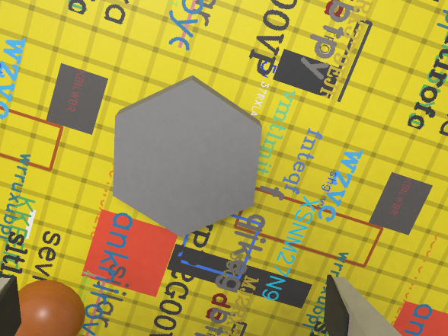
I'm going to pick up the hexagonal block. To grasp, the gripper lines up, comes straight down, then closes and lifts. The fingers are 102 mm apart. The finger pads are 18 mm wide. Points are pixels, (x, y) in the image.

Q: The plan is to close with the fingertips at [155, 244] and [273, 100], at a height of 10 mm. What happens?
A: It's held firmly, and lifts cleanly.
